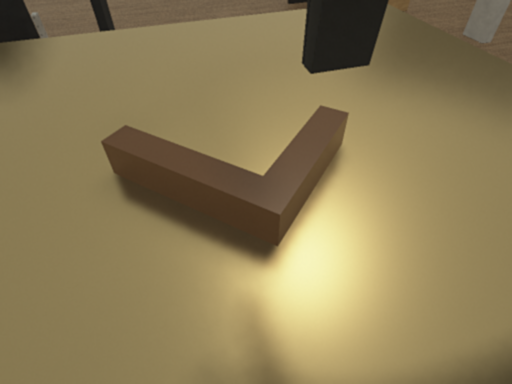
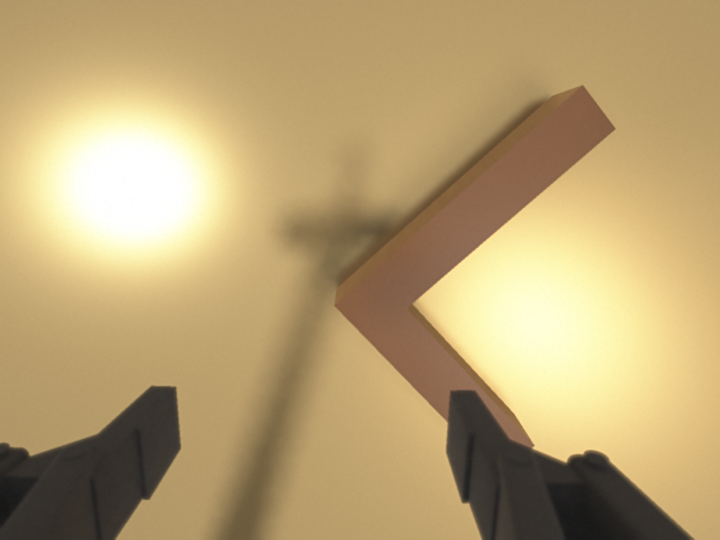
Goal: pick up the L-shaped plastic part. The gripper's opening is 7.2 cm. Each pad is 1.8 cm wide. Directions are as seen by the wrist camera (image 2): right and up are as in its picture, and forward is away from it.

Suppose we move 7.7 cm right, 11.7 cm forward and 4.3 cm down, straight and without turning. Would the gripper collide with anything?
No

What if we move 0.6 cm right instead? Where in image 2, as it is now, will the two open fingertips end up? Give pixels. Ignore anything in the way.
[200, 417] and [468, 421]

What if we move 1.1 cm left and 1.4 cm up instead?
[137, 363] and [406, 367]
